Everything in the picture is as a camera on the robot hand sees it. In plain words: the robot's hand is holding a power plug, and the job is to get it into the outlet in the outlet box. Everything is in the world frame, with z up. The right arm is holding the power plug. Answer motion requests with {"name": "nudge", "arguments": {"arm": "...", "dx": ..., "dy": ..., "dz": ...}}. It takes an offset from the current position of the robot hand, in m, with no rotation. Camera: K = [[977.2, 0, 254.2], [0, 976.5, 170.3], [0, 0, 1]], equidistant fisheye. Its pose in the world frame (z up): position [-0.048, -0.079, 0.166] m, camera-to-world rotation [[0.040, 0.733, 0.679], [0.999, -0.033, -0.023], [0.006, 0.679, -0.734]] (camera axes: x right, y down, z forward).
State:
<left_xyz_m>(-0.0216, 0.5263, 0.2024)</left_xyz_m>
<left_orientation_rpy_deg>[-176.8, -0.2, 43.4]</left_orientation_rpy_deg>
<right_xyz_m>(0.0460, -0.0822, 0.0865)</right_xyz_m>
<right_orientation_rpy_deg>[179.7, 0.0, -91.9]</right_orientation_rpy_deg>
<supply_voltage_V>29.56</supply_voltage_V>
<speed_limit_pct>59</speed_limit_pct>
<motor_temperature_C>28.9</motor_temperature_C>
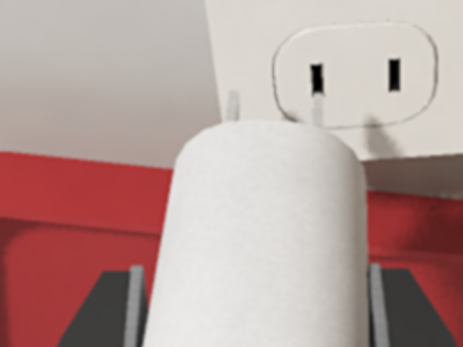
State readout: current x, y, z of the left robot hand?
(-0.0216, 0.5263, 0.2024)

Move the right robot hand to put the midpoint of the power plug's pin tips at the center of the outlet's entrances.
{"name": "nudge", "arguments": {"arm": "right", "dx": 0.0035, "dy": 0.0132, "dz": -0.0110}}
